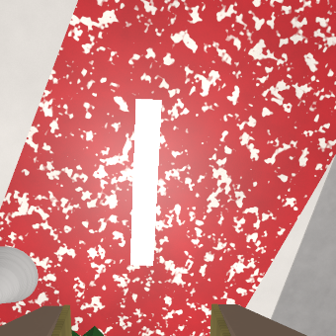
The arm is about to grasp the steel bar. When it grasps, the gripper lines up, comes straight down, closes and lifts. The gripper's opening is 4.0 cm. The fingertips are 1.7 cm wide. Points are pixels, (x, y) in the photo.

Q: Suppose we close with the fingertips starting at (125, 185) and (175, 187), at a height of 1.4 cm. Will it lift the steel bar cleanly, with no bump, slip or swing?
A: Yes.
